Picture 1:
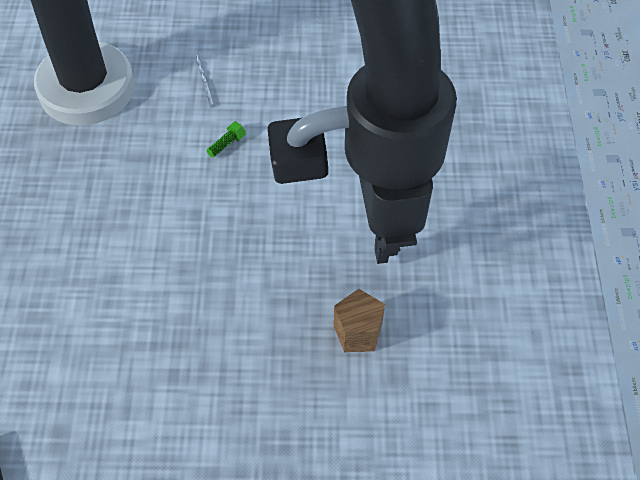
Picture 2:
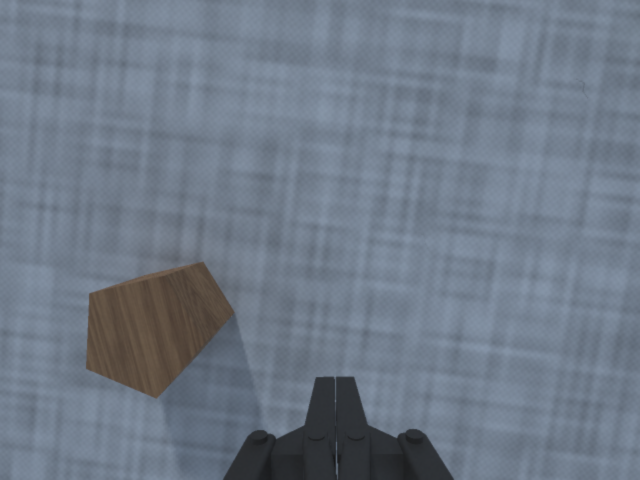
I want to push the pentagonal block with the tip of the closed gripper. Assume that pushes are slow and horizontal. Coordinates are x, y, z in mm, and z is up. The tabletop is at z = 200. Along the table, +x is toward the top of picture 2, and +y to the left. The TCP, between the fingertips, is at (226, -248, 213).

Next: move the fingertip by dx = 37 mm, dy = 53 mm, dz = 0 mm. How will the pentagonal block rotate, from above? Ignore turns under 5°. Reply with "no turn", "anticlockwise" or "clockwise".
anticlockwise
